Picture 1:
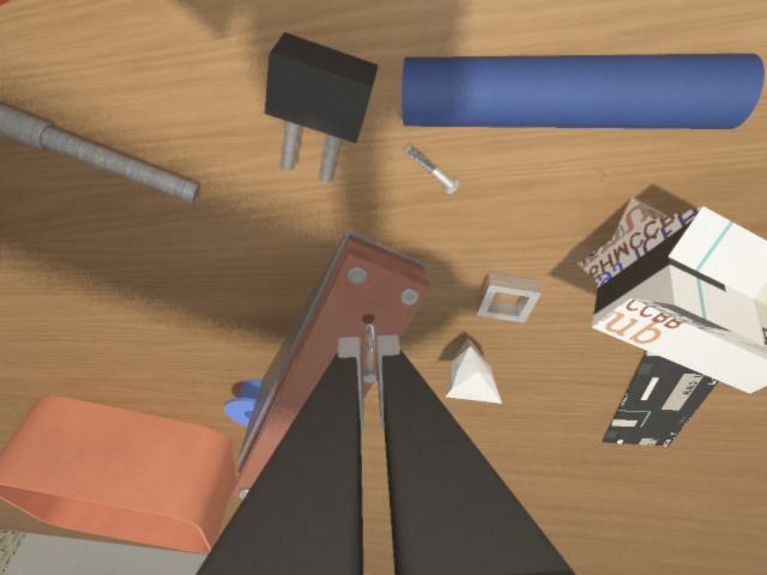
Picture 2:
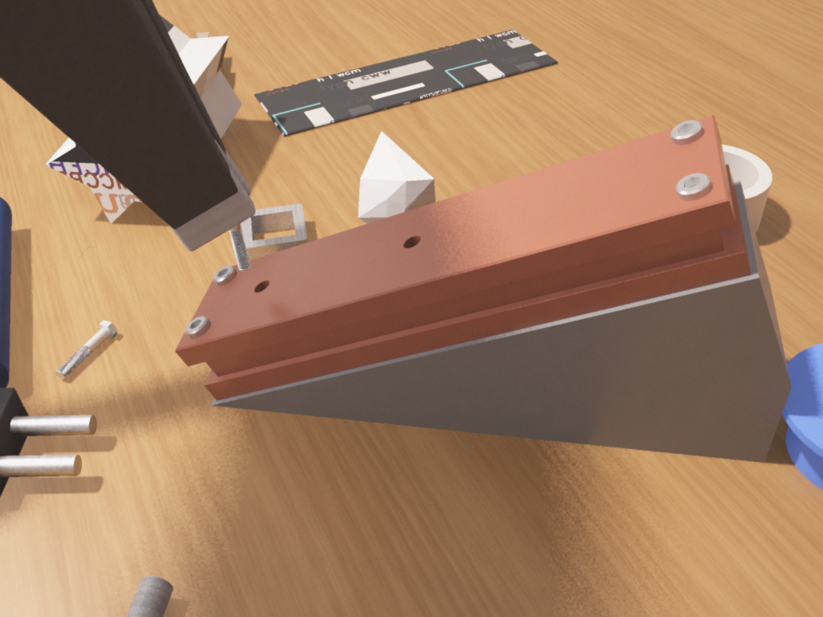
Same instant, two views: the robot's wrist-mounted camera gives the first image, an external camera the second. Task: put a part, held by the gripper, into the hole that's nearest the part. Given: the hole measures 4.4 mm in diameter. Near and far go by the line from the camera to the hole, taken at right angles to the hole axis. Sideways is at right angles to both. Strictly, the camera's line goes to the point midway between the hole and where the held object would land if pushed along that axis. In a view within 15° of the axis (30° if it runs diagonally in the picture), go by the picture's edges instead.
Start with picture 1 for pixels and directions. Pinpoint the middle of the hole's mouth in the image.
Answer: [368, 318]
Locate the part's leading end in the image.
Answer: [369, 326]
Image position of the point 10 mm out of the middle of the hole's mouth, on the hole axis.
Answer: [369, 334]
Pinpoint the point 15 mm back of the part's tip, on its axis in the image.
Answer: [370, 365]
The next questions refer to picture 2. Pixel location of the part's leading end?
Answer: [244, 267]
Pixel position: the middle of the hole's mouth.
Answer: [261, 286]
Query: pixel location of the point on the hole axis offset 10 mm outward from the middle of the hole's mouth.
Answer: [239, 255]
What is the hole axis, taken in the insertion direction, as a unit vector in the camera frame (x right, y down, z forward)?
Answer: [0.44, 0.71, 0.55]
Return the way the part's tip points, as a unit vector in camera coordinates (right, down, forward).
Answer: [0.09, 0.83, 0.56]
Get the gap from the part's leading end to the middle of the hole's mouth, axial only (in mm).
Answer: 6.5 mm
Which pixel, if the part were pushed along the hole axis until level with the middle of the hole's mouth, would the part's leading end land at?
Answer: [258, 287]
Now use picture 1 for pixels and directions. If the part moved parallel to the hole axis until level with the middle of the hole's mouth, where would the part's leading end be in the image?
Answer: [369, 316]
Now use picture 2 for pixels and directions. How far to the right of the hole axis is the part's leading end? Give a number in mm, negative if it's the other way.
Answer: -0.7
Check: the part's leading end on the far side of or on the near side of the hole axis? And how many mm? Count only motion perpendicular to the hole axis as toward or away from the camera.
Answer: Far side, 0.5 mm
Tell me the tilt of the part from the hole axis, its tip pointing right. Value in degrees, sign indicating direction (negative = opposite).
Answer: -20
